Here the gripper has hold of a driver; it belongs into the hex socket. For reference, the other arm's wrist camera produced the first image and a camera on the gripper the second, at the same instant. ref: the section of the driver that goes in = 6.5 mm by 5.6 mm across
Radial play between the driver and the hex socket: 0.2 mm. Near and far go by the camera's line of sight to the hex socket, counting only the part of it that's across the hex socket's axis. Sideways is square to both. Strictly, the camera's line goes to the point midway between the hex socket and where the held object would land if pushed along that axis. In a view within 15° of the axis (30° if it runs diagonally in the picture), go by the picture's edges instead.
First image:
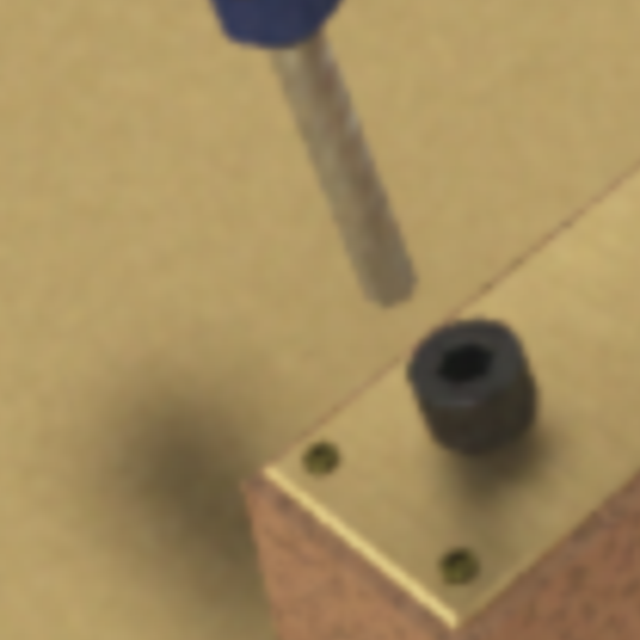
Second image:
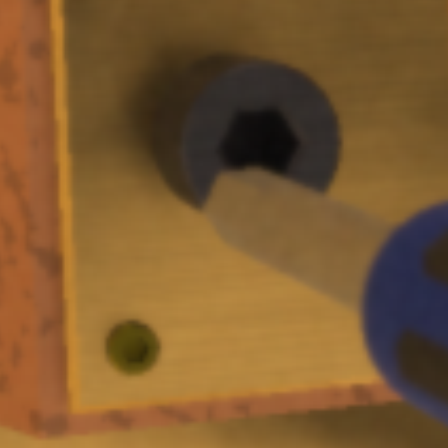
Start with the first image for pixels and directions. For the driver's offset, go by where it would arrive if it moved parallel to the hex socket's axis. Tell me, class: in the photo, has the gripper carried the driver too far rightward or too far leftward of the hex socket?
It has carried it too far leftward.
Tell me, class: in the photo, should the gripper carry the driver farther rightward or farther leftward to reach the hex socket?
It should carry it farther rightward.
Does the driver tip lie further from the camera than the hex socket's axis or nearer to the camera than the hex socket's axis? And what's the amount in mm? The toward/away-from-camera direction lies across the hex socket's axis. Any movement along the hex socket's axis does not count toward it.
Further, 3.9 mm
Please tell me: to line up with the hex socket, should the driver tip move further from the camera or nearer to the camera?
Nearer
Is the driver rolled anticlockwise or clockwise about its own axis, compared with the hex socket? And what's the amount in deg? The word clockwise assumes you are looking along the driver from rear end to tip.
Anticlockwise, 2°
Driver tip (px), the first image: [392, 291]
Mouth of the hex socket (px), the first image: [464, 359]
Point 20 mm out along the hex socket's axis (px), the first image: [420, 237]
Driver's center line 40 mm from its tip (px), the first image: [288, 22]
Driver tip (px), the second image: [240, 205]
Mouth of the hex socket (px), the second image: [263, 147]
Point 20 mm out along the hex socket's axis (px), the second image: [351, 180]
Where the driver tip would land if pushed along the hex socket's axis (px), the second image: [199, 186]
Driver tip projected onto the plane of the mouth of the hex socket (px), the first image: [416, 352]
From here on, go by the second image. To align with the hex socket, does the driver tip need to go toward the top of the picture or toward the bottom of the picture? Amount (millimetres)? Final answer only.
Up, 5.0 mm
